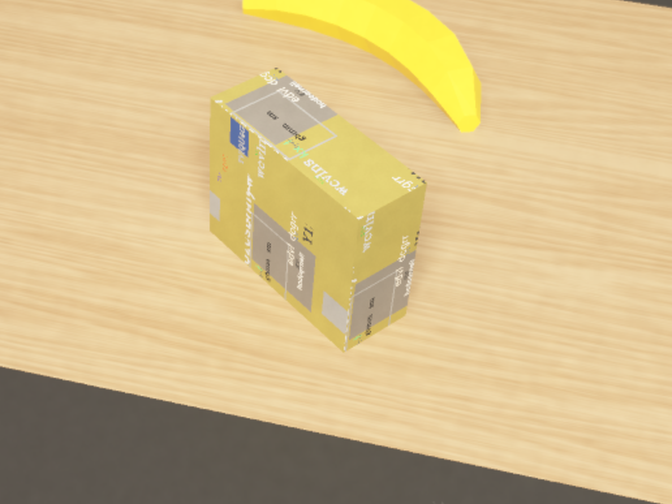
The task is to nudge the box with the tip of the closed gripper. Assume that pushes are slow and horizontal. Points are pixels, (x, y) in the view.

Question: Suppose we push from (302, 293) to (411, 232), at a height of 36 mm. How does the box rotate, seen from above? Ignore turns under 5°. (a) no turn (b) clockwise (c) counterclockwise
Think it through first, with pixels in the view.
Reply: In the view, it goes mostly right.
The center of mass is at (309, 208). Projected to the push's height, it's at (310, 198).
The push's line passes below the center of mass.
Pushing right, below the center of mass, turns it counterclockwise.
Answer: c
